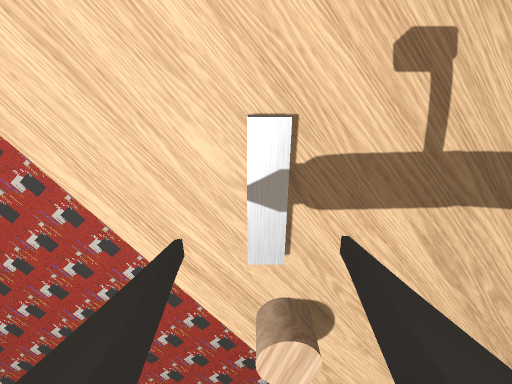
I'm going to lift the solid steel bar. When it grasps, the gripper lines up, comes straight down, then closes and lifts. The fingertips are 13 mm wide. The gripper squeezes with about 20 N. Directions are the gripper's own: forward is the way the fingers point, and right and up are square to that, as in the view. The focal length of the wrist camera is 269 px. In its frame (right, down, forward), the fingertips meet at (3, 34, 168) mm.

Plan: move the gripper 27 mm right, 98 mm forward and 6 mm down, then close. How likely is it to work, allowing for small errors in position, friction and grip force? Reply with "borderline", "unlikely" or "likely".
likely

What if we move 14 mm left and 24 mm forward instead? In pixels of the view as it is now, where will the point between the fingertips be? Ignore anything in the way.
(240, 227)

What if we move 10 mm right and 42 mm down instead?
(277, 298)
